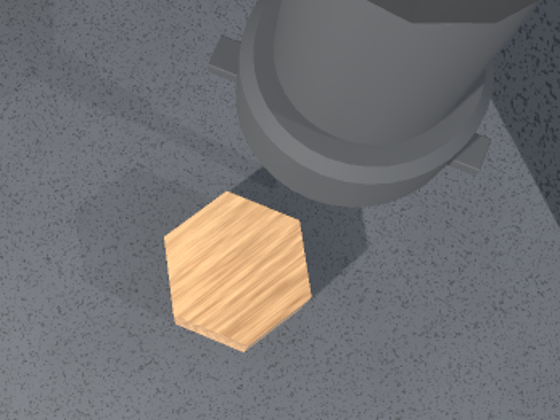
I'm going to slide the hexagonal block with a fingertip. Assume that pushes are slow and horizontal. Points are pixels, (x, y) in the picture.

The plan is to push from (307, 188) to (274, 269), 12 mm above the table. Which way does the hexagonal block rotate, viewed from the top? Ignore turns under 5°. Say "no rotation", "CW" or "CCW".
CW
